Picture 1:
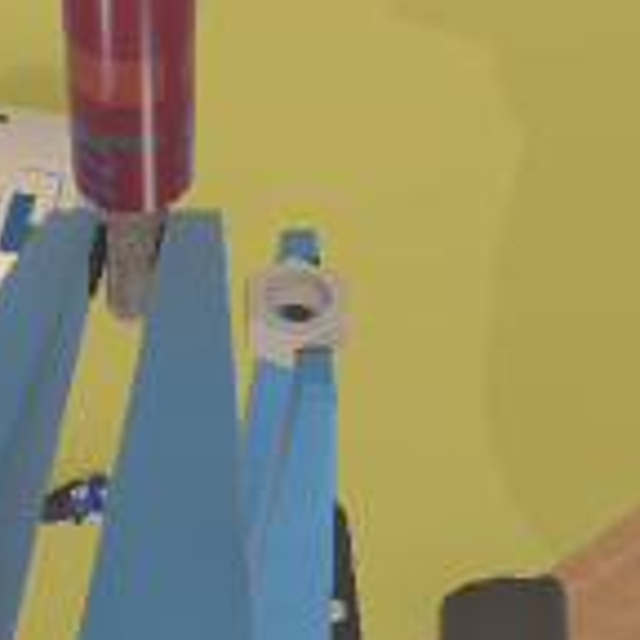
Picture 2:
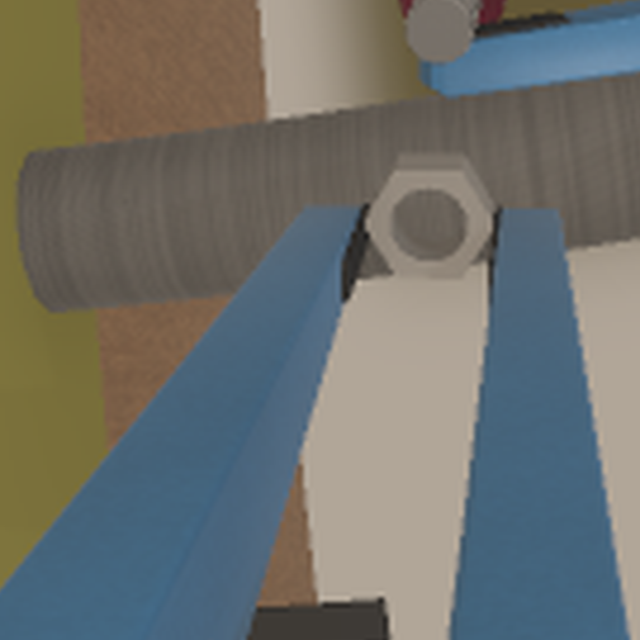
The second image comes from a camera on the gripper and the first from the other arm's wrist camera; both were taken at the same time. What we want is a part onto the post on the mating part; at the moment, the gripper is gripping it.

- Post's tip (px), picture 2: (438, 31)
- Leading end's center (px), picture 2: (432, 206)
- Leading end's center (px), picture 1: (297, 296)
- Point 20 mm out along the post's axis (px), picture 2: (424, 71)
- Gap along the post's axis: 0.0 cm
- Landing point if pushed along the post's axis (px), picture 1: (297, 295)
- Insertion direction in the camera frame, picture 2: [0.05, -0.17, 0.98]
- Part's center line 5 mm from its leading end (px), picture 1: (294, 320)

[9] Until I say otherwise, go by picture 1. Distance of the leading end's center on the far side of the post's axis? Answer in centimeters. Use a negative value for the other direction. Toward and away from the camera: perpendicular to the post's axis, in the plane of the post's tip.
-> +0.2
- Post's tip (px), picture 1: (137, 303)

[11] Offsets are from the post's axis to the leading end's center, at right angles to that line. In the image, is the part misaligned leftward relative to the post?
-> No

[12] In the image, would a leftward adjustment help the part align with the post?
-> Yes
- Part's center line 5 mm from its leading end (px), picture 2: (429, 219)

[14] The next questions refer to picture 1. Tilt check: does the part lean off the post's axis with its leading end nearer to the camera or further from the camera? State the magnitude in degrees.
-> Further, 1°

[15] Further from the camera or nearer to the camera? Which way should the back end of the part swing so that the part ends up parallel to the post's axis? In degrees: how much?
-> Further, 1°
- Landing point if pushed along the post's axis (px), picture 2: (432, 205)
